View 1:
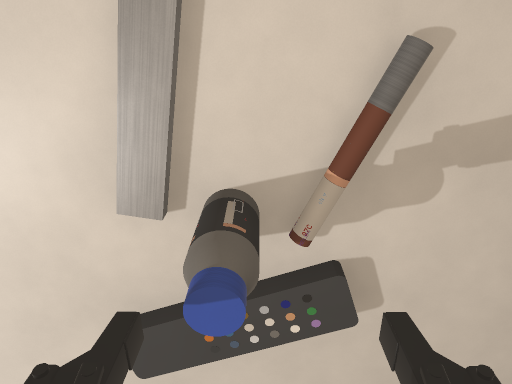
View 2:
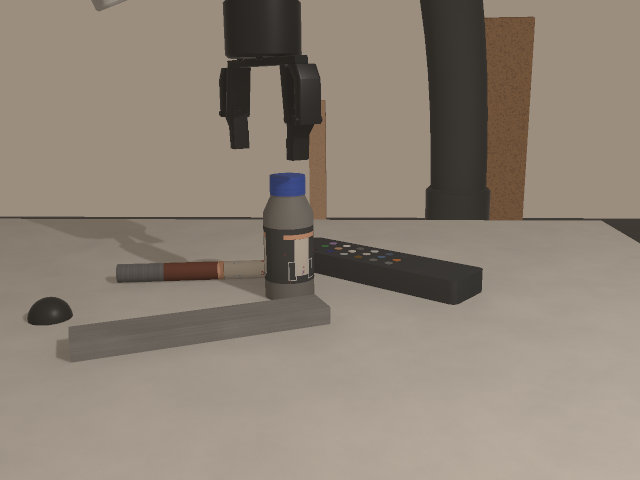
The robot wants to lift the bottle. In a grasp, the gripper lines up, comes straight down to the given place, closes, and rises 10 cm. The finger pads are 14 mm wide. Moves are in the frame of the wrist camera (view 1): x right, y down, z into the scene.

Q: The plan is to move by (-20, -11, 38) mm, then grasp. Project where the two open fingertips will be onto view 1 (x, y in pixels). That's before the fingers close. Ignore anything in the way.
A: (127, 274) and (314, 274)

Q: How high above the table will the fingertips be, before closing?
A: 74 mm

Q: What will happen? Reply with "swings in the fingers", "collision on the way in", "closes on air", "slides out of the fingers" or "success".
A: success
